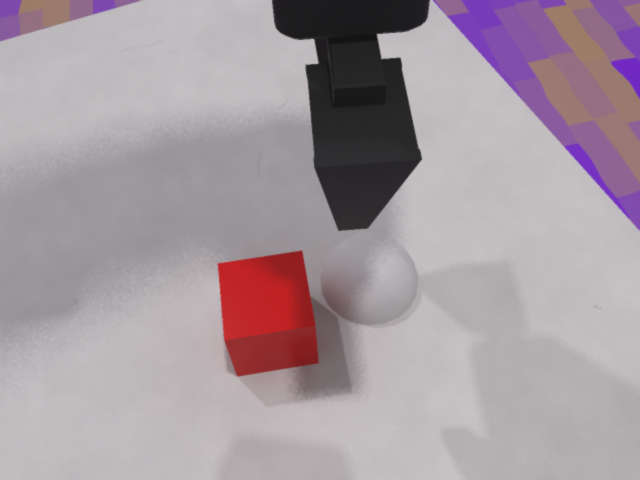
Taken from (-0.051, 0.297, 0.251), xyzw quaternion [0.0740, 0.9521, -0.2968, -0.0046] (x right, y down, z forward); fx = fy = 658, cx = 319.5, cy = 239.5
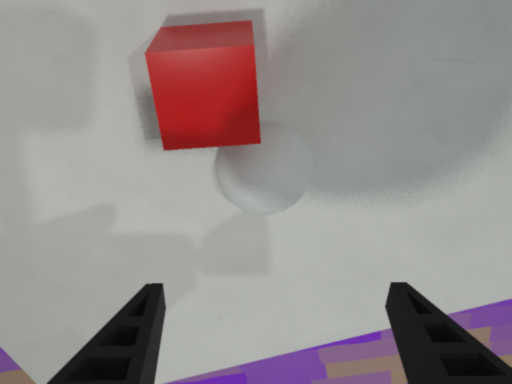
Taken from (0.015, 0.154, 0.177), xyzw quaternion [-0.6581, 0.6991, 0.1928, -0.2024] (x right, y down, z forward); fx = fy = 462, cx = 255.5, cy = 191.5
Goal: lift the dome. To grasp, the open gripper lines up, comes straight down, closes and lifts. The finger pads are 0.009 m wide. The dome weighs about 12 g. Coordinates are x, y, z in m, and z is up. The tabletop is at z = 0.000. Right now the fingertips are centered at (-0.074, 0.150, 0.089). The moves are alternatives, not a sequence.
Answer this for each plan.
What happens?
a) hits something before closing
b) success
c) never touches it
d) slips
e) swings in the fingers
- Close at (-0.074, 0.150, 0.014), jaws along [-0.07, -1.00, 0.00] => d
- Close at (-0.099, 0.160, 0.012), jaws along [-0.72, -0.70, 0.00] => d
